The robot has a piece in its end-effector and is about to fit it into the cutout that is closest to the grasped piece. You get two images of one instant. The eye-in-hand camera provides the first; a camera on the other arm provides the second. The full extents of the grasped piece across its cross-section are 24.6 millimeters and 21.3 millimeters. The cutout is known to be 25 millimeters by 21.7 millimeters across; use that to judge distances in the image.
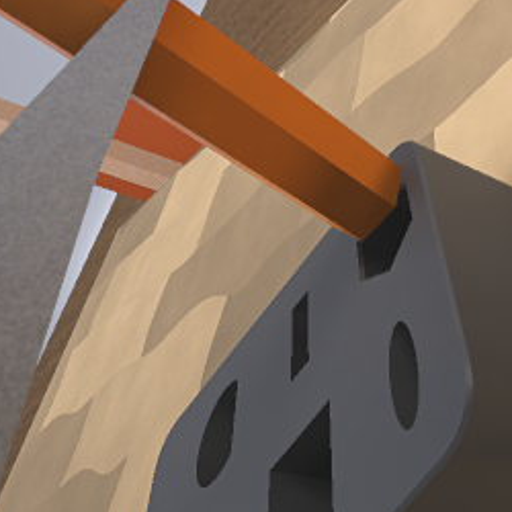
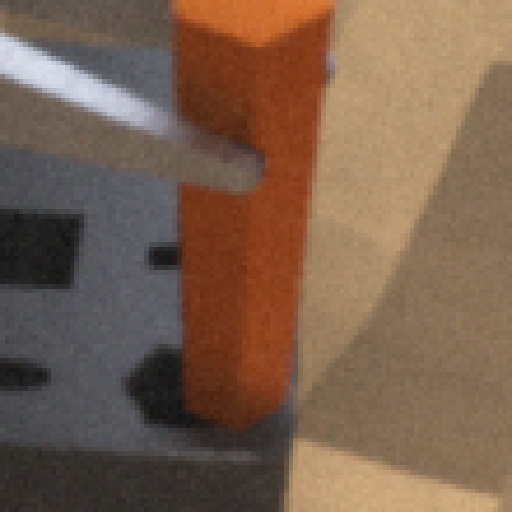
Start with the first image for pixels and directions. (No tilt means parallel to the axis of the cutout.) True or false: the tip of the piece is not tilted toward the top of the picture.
True
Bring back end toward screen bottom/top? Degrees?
Toward screen bottom, 10°
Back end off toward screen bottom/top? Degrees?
Toward screen top, 10°
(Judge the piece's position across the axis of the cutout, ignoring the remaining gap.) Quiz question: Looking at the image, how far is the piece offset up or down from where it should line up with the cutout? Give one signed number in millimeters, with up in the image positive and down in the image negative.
+6.5 mm
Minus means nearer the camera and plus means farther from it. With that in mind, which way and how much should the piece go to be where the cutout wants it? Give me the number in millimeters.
-8.6 mm
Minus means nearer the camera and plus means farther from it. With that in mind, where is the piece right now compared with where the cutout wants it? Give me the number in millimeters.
+8.6 mm
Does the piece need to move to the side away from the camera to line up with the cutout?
No
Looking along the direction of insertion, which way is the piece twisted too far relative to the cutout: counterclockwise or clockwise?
clockwise
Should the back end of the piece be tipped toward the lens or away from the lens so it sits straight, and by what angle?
Away from the lens, 8°
